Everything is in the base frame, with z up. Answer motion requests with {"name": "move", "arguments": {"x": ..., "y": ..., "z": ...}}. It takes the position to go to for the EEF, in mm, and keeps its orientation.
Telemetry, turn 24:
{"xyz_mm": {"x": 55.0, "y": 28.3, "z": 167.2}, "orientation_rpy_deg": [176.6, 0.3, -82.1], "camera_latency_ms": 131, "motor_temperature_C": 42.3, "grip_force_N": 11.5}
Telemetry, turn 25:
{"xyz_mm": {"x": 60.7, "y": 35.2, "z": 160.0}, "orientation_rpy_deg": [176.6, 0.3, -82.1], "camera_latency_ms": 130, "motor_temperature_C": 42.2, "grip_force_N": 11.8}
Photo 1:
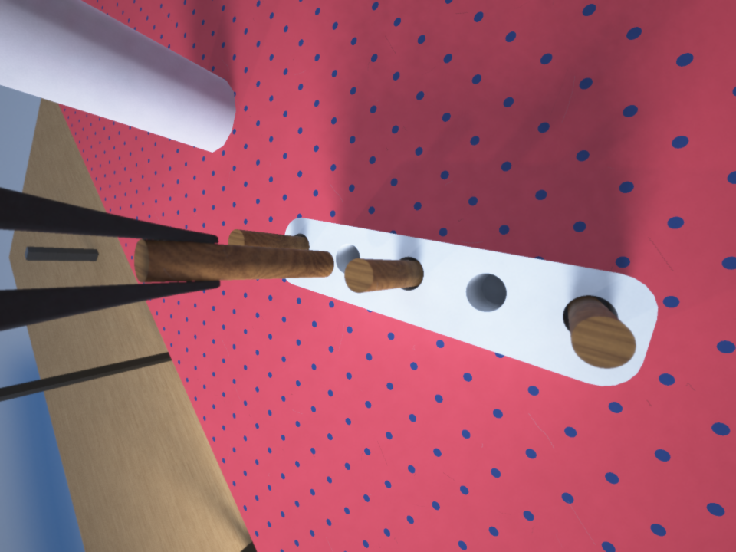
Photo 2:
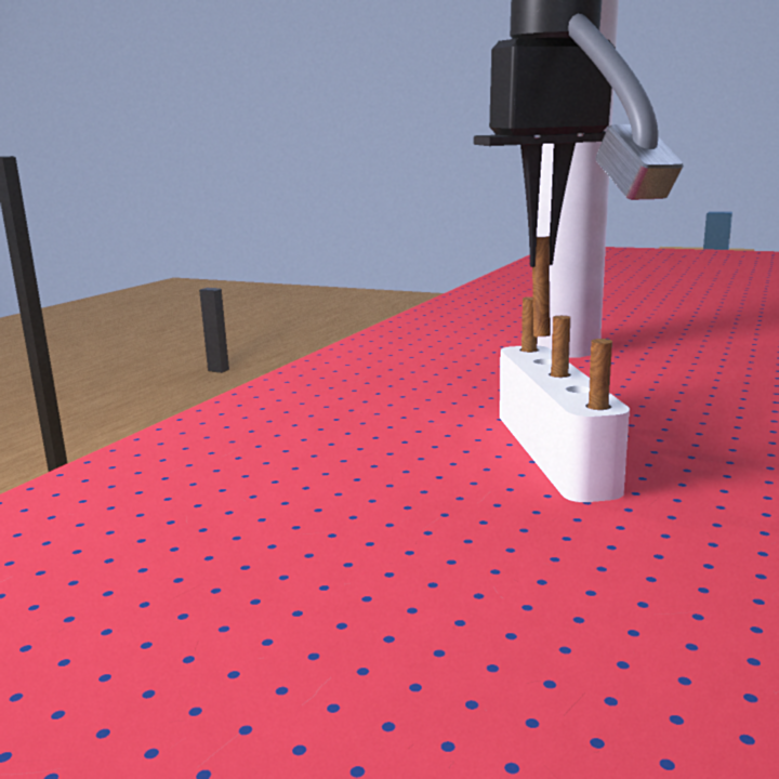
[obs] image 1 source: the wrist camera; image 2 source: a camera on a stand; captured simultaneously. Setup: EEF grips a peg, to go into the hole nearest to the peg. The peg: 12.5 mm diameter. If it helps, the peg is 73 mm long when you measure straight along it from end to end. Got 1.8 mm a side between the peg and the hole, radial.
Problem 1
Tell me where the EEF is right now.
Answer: {"x": 60.7, "y": 35.2, "z": 160.0}
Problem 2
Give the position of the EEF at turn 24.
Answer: {"x": 55.0, "y": 28.3, "z": 167.2}
